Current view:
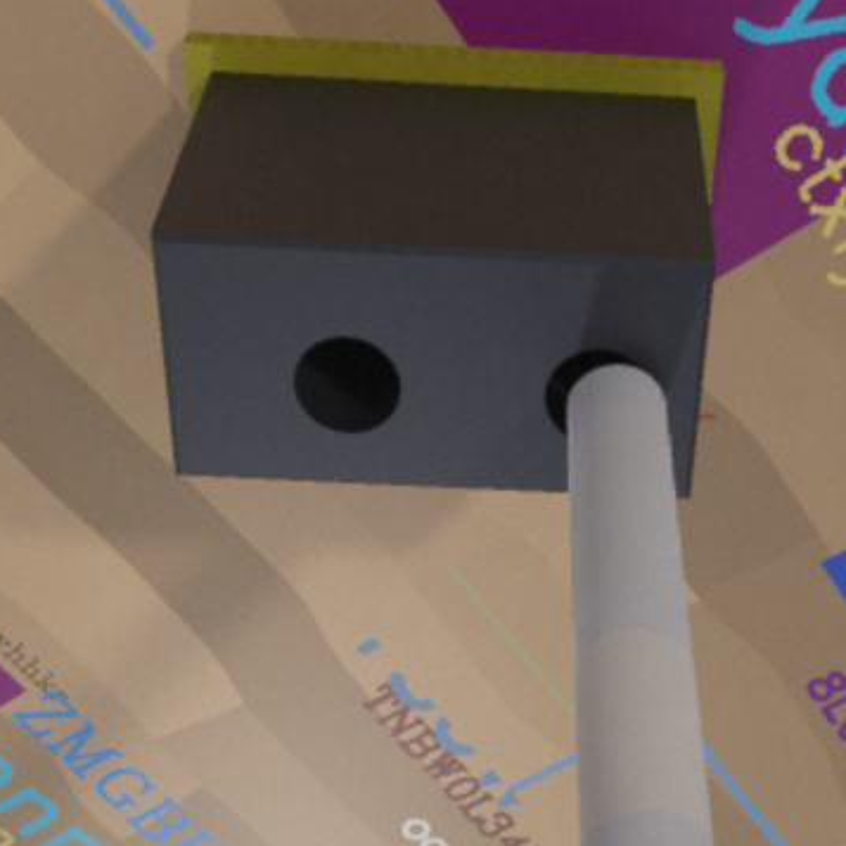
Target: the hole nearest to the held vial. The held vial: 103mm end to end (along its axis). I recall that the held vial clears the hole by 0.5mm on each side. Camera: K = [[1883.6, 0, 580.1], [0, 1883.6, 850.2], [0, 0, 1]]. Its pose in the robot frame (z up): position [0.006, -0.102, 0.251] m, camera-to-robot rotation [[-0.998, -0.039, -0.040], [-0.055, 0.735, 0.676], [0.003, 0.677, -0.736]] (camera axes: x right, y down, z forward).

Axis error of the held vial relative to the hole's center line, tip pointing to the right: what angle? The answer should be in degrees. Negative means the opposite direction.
-1.0
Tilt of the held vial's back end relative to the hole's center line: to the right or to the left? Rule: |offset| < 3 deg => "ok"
ok
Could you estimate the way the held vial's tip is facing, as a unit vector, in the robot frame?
[0.02, 0.00, -1.00]
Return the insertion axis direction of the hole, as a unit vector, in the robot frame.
[0.00, 0.00, -1.00]
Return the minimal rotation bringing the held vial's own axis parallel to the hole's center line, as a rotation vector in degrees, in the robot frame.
[0, 1, 0]
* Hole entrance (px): (597, 398)
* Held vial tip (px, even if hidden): (615, 406)
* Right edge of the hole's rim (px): (651, 396)
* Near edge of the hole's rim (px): (596, 349)
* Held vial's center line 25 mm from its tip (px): (623, 524)
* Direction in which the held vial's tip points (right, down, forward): [-0.02, -0.68, 0.73]
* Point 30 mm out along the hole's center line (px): (600, 540)
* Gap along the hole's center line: 2 mm
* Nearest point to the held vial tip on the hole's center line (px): (597, 406)
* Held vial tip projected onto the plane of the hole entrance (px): (615, 397)
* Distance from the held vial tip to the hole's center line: 2 mm
